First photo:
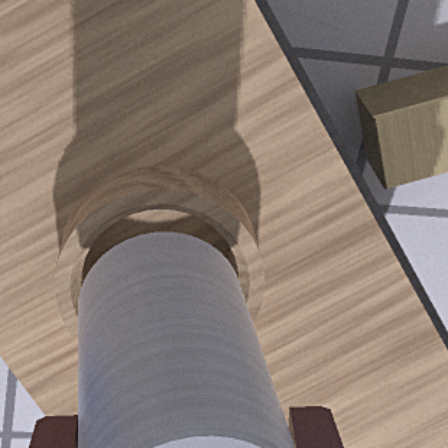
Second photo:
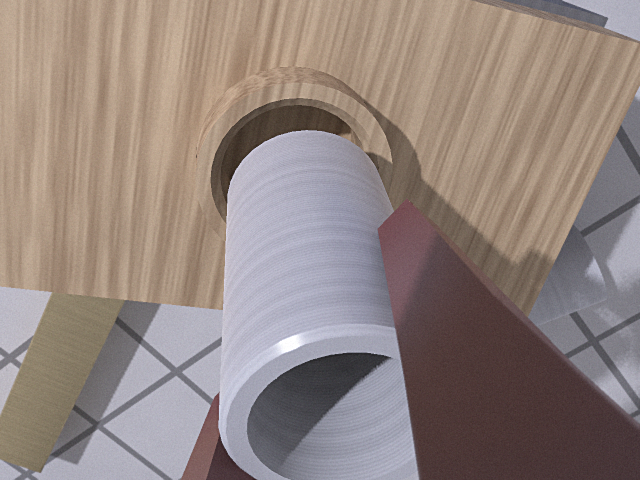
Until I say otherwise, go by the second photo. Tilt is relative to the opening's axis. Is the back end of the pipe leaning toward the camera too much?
No
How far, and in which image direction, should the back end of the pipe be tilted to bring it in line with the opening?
4° to the right
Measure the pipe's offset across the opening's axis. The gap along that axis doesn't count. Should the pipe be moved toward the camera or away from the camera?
toward the camera
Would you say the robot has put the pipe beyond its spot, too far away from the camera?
Yes
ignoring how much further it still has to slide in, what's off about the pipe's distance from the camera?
it's too far
